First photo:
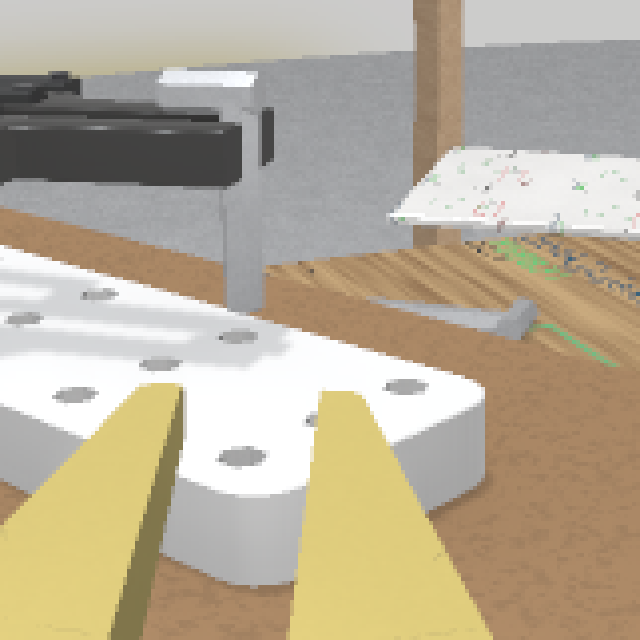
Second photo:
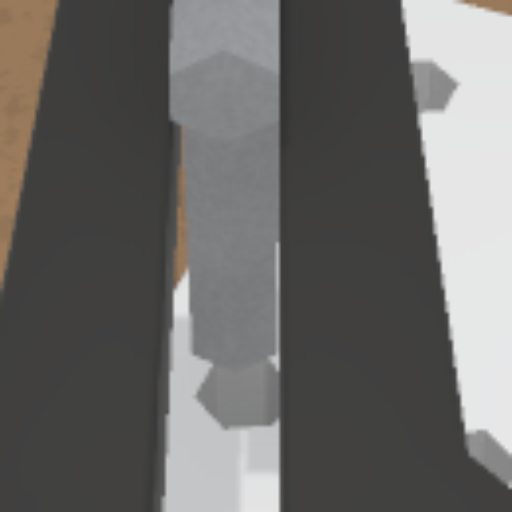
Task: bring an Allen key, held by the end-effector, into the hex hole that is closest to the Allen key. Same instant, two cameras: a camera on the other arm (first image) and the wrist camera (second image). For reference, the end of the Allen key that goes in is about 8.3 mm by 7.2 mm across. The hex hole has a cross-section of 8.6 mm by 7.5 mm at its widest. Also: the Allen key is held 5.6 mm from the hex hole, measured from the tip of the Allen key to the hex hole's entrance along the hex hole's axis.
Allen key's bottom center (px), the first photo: [244, 308]
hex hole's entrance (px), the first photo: [238, 336]
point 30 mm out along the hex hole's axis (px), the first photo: [232, 185]
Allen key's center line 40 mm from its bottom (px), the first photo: [238, 103]
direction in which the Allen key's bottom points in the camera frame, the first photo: [0.01, 0.92, 0.38]
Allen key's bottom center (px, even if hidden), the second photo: [235, 338]
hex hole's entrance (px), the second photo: [244, 392]
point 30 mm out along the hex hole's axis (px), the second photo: [241, 143]
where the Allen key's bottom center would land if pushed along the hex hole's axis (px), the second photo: [236, 380]
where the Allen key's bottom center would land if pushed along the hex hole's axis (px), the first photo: [245, 335]
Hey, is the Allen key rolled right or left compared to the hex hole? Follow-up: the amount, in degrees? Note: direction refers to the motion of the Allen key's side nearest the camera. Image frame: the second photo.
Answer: right, 23°
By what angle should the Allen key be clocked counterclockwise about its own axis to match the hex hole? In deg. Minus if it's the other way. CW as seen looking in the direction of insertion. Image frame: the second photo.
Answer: -23
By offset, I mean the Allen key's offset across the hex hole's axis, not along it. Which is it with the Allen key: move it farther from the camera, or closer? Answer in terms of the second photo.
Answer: Move it closer to the camera, 1.3 mm.
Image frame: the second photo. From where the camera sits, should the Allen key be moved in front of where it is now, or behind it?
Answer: in front
